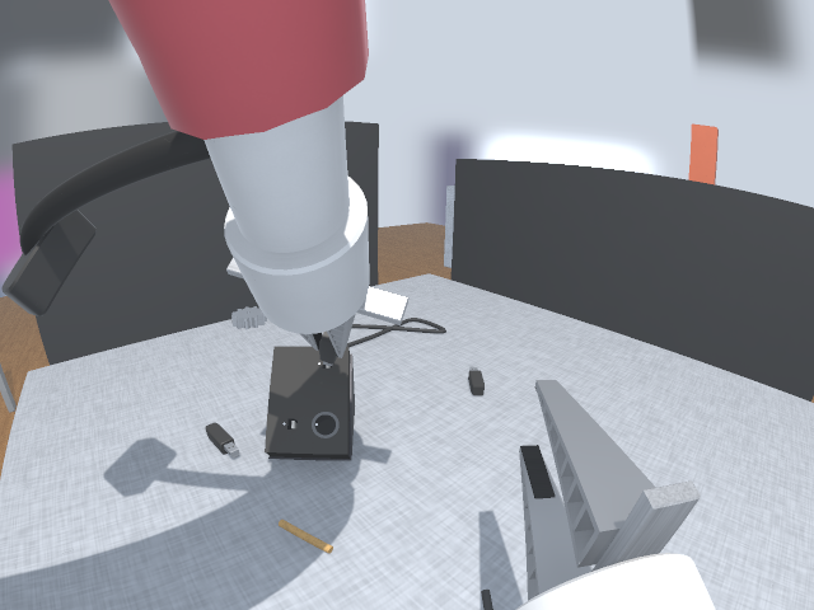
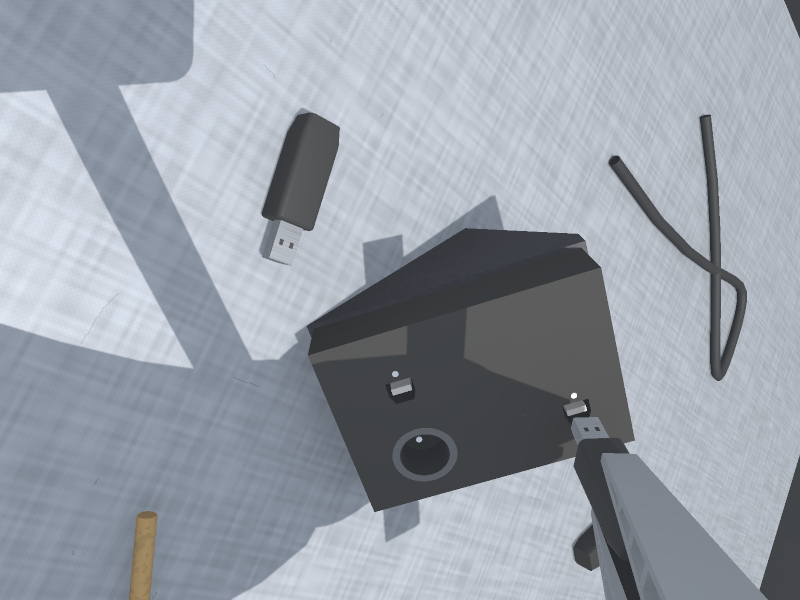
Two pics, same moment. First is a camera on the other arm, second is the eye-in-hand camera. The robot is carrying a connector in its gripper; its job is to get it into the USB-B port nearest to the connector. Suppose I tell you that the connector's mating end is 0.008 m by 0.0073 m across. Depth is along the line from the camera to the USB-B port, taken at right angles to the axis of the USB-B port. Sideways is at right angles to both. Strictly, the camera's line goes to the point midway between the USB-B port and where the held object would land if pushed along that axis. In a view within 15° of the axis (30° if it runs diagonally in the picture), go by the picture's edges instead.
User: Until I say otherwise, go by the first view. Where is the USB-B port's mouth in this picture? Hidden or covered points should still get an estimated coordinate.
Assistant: (327, 363)

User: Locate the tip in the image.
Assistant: (329, 361)

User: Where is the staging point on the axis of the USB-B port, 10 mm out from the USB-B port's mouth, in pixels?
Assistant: (326, 358)

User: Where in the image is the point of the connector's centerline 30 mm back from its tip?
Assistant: (329, 345)

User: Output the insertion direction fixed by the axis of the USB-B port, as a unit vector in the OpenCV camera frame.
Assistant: [-0.06, 0.53, 0.85]

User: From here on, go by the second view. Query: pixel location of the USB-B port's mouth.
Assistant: (577, 412)

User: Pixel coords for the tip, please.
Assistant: (583, 425)

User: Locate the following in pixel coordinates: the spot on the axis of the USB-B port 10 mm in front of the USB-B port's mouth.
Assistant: (587, 430)

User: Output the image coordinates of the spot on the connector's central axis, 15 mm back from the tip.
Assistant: (600, 459)

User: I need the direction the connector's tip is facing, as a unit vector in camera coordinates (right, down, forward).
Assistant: [-0.08, -0.49, 0.87]

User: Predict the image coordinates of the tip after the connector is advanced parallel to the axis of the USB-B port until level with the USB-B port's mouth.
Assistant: (578, 416)

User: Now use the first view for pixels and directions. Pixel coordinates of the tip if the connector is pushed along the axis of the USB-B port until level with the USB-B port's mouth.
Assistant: (329, 364)

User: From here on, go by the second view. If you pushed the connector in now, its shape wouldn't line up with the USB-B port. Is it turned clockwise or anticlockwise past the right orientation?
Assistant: It's turned clockwise past it.

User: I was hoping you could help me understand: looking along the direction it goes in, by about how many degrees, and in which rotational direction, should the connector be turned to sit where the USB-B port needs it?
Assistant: 19° counterclockwise

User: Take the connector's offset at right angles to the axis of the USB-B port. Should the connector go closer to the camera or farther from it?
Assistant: Closer

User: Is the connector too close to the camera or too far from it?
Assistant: Too far

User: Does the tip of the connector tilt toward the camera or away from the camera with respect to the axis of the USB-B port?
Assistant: toward

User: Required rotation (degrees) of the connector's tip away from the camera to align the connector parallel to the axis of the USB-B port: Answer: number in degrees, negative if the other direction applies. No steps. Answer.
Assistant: 7
